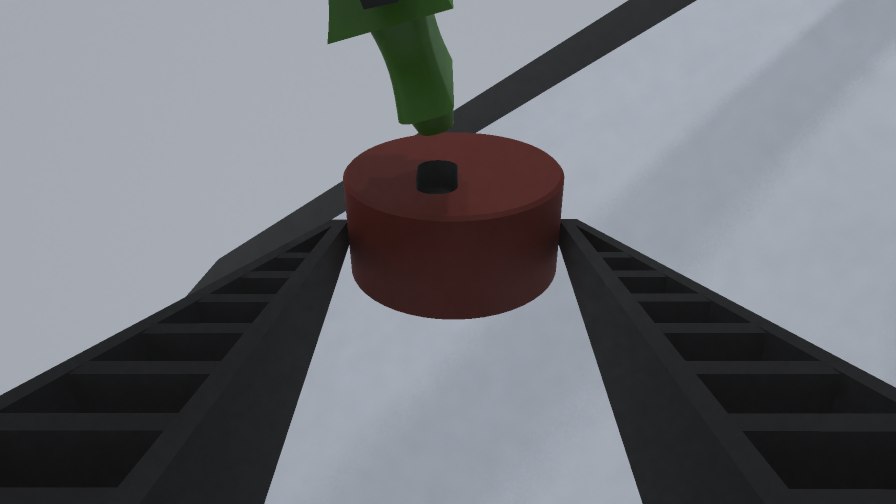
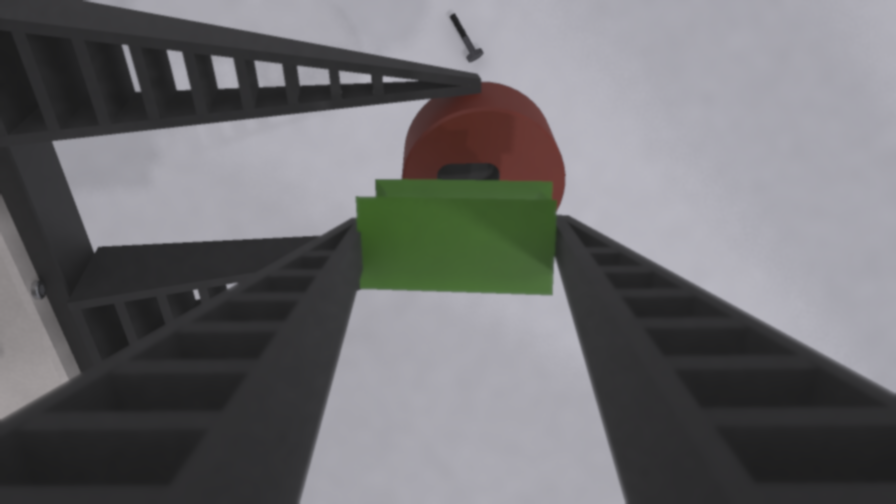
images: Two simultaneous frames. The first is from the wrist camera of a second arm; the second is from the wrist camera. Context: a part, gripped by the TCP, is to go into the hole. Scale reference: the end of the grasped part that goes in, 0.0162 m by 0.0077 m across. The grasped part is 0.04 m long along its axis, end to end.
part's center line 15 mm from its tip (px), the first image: x=411, y=39
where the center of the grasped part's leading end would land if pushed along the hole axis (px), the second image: x=468, y=177
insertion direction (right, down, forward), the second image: [-0.02, -0.54, 0.84]
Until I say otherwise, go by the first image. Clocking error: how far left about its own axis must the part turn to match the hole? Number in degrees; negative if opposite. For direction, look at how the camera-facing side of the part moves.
0.0
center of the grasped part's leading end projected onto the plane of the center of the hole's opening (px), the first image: x=437, y=176
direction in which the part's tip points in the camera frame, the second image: [0.11, -0.30, 0.95]
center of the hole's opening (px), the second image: x=468, y=177
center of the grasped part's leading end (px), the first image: x=436, y=117
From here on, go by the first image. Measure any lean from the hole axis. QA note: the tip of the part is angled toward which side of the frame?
Right
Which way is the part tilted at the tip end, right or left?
Right
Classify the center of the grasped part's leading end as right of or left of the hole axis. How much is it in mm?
0.0 mm
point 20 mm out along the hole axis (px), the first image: x=435, y=71
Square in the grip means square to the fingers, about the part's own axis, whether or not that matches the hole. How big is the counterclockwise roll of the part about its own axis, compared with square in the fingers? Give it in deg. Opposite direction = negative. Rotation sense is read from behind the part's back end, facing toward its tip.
-0.6
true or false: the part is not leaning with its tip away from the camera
false
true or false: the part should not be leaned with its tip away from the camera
true
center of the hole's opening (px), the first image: x=437, y=176
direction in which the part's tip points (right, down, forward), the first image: [0.26, 0.77, 0.58]
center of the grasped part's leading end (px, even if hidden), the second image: x=470, y=198
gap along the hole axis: 11.7 mm
